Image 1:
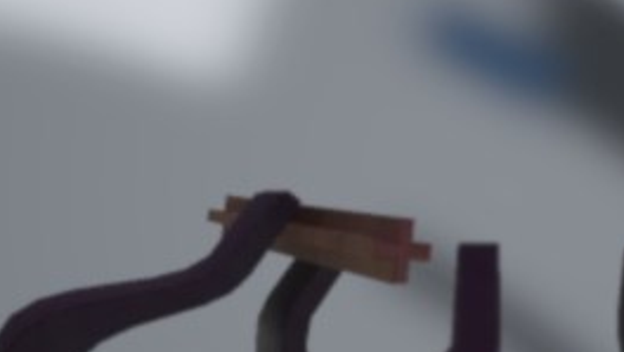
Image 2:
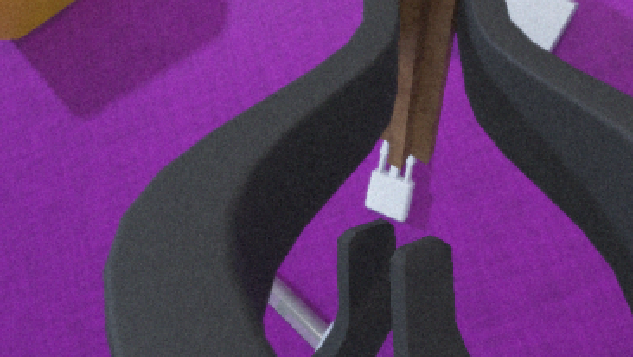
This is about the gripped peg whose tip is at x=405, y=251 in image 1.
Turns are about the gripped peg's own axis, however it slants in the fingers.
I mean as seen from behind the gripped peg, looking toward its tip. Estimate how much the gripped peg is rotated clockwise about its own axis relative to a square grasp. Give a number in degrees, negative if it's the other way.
31
